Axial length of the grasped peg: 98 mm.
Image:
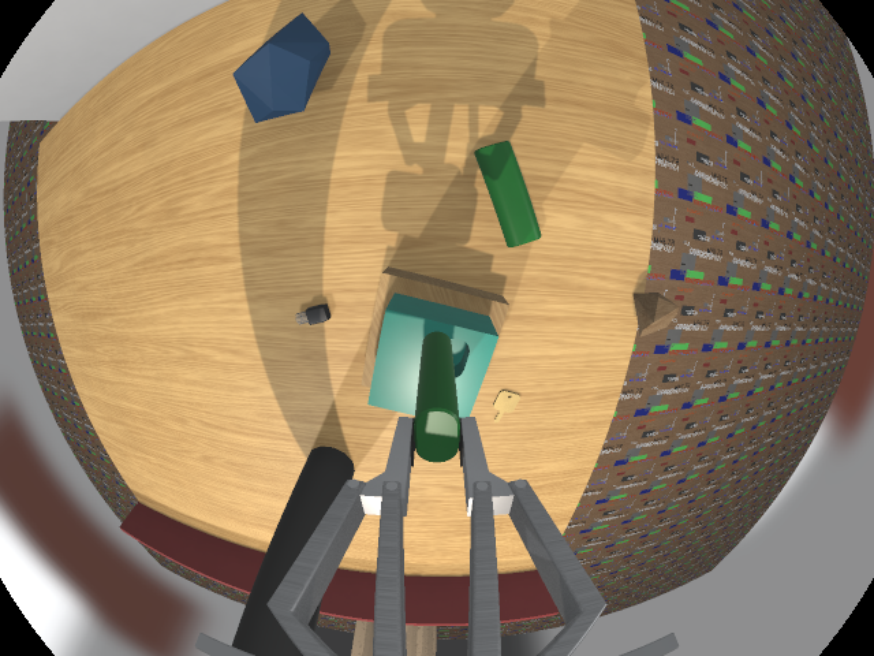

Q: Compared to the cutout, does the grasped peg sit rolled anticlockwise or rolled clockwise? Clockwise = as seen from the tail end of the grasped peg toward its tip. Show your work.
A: Across its tip, its midline runs from [424, 353] to [449, 353]
Matched to the cutout, that would run from [424, 350] to [449, 355]
So it's rolled about 14° anticlockwise
Answer: Anticlockwise
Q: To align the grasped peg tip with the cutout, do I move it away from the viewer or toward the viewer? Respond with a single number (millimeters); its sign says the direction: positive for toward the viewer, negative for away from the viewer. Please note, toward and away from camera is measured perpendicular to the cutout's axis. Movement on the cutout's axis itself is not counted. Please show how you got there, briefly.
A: Tip at [436, 353], cutout at [453, 359]
Gap along the axis ≈ 10.1 mm
Pushed straight in, it lands at [437, 347]
Its miss has a component of 12.4 px toward the viewer
Scale that way ≈ 1.13 px/mm
Offset = 12.4 / 1.13 = 11.0 mm
Answer: -11.0
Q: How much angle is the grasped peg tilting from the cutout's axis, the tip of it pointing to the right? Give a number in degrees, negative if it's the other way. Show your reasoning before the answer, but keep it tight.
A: Tip at [436, 353]
50 mm back along its center line: [436, 387]
If it were straight, that would be at [436, 387]
The difference has a component of 0.6 px to the right
At about 1.62 px/mm, that's 0.6 / 1.62 = 0.4 mm
Its tail end leans asin(0.4 / 50) = 0° that way
Answer: 0
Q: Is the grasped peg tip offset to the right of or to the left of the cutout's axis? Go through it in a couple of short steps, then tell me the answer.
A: Tip at [436, 353], cutout at [453, 359]
Gap along the axis ≈ 10.1 mm
Pushed straight in, it lands at [437, 347]
Its miss has a component of 15.6 px to the left
Scale that way ≈ 1.25 px/mm
Offset = 15.6 / 1.25 = 12.5 mm
Answer: Left
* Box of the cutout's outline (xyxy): [436, 338, 469, 378]
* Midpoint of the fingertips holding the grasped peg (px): [436, 427]
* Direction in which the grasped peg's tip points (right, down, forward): [0.00, -0.36, 0.93]
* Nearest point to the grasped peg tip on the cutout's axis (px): [453, 365]
